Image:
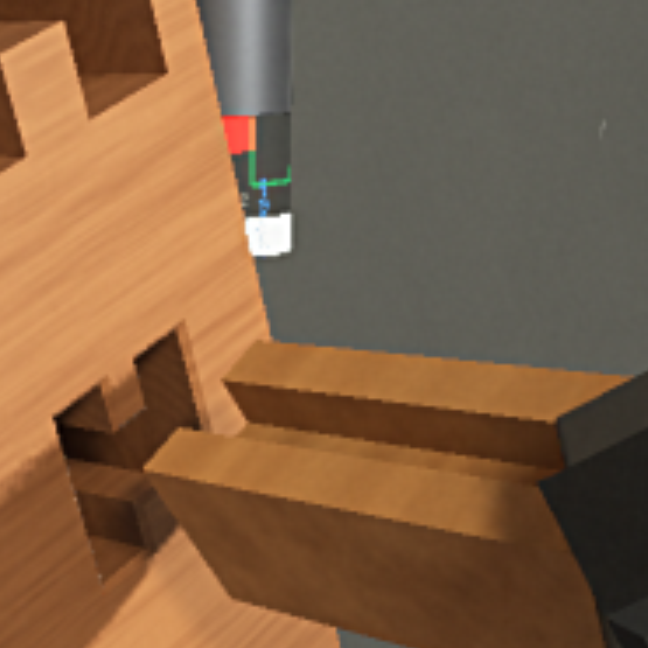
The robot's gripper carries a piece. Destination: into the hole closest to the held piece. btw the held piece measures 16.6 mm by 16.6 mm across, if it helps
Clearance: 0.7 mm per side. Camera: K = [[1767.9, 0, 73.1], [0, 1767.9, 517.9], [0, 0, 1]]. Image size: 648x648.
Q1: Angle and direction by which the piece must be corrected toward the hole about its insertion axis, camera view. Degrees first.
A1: 16° clockwise

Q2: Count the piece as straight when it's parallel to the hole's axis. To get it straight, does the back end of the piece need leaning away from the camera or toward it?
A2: Away from the camera

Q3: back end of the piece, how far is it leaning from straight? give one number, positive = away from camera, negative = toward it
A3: -10°

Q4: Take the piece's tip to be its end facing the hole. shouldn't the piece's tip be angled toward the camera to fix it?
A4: yes
